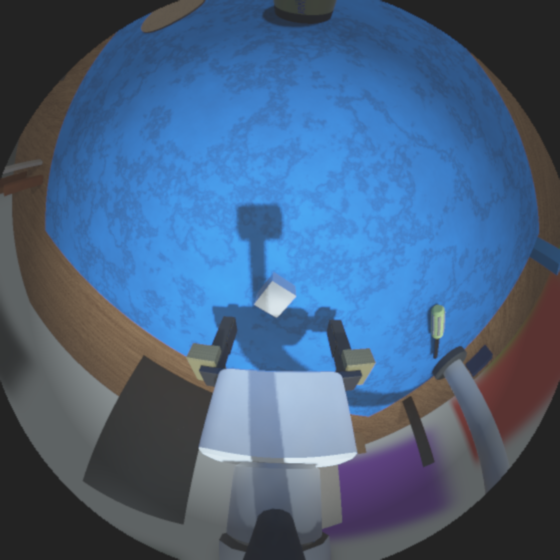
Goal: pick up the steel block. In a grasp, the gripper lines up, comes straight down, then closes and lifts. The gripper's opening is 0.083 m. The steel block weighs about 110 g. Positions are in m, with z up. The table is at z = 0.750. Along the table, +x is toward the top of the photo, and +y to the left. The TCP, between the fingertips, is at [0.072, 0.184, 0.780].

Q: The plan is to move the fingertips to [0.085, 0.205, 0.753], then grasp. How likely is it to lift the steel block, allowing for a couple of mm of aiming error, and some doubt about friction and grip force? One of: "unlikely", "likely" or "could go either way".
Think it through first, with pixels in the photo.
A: Open fingertips: [221, 295] and [304, 298]
Their height above the table: 0.003 m
Way in: clear.
The fingers overlap it by 0.015 m from their tips.
Width at the pads: 0.031 m
Once gripped, the pads press on it about 10° from head-on.
Weight: about 110 g
Center of mass: [275, 295], 0.007 m horizontally from the middle of where it's gripped
The pads can hold that.
Answer: likely

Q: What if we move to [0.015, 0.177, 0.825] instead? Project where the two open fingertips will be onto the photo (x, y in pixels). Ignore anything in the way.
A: [244, 397] and [331, 398]

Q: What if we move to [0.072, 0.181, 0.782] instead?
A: [239, 324] and [331, 327]
